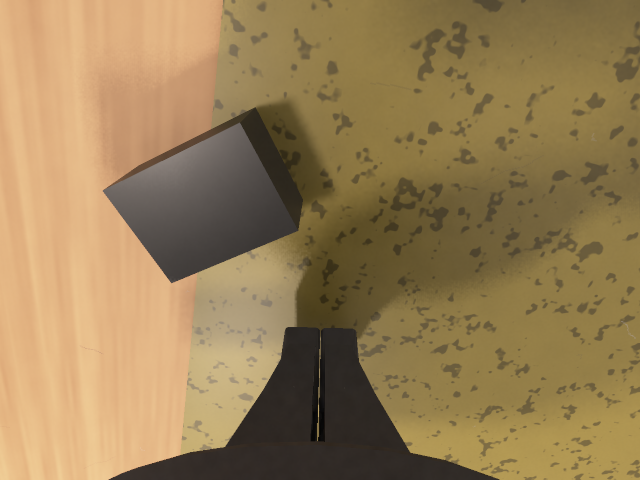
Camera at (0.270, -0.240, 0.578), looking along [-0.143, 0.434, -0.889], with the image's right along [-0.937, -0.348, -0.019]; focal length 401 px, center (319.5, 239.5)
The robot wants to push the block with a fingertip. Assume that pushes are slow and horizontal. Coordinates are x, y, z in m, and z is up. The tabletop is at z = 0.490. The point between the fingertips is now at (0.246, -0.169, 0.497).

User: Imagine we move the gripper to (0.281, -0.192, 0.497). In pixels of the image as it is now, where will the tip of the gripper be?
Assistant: (210, 235)

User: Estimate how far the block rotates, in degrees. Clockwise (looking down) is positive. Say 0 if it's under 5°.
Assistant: 26
